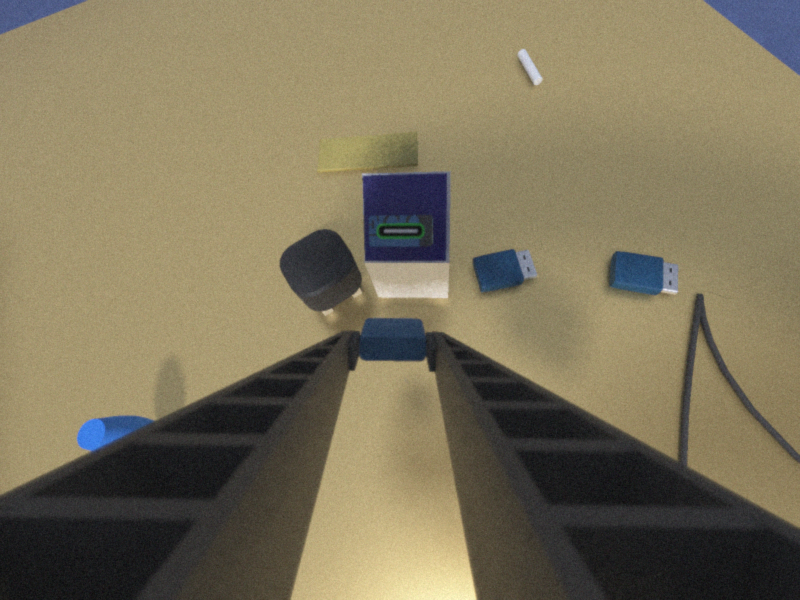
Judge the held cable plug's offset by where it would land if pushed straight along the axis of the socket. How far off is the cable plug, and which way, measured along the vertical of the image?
38 mm toward the bottom

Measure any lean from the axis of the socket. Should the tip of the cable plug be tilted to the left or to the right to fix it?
The tip should be tilted to the right.

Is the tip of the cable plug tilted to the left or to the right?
The tip is tilted to the left.

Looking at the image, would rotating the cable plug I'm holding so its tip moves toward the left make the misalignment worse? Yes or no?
Yes
